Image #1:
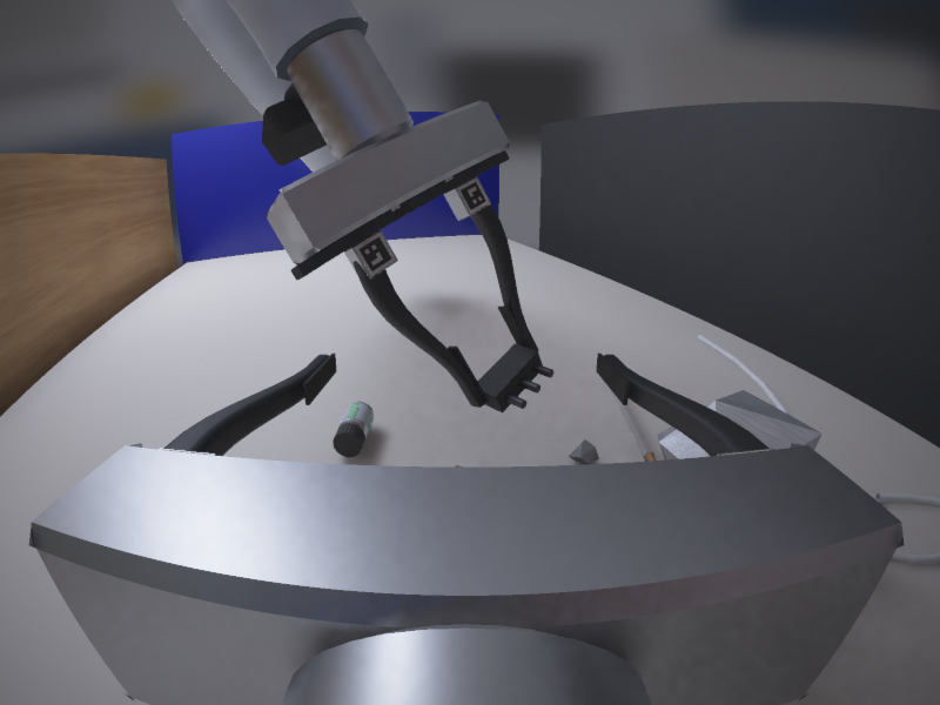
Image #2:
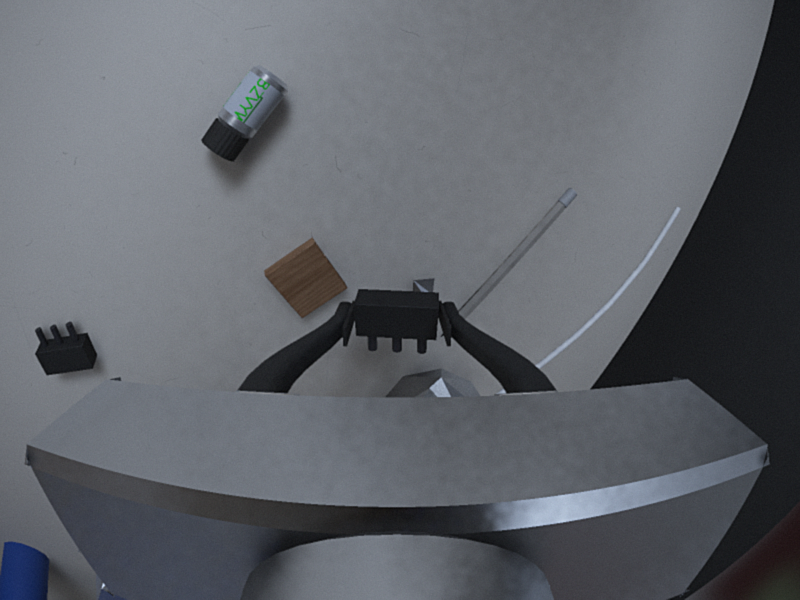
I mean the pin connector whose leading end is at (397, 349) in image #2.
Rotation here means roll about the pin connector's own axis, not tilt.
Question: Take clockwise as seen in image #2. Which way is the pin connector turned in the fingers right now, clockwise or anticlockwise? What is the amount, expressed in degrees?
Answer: 5° clockwise
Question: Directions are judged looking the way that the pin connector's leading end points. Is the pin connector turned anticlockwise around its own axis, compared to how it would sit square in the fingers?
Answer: No
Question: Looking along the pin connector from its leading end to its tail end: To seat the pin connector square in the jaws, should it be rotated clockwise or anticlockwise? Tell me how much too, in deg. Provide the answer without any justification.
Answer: 5° clockwise
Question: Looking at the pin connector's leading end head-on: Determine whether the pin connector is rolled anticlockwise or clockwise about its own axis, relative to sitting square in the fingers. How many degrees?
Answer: 5° anticlockwise
